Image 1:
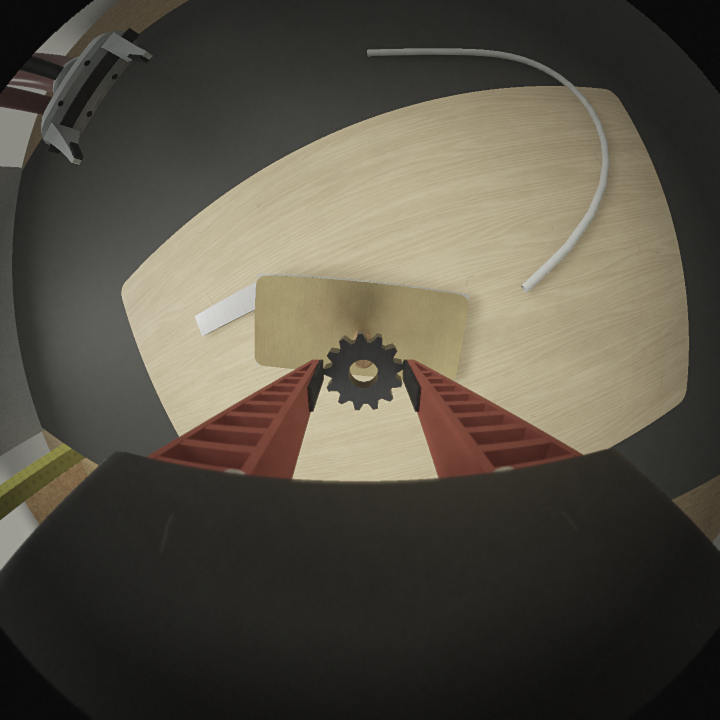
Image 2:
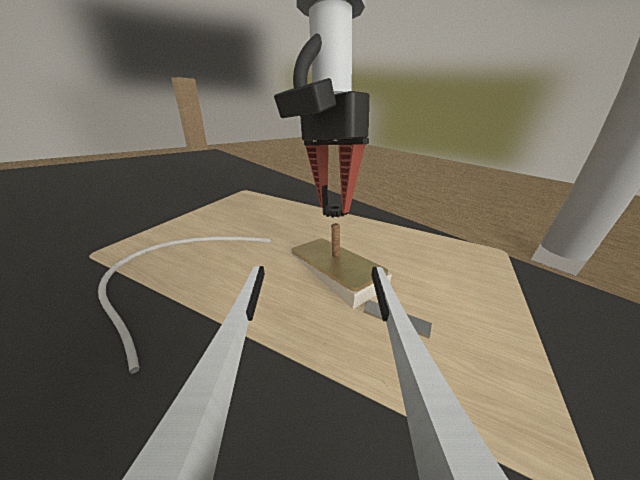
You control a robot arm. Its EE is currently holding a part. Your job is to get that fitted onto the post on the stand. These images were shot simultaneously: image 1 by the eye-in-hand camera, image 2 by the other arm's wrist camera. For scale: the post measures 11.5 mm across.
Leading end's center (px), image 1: (363, 368)
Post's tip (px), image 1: (363, 358)
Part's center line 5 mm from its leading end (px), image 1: (363, 371)
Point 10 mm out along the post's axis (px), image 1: (363, 364)
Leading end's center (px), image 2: (335, 213)
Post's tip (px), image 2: (335, 224)
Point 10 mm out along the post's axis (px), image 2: (335, 217)
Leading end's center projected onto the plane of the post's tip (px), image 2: (335, 224)
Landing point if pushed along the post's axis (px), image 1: (363, 358)
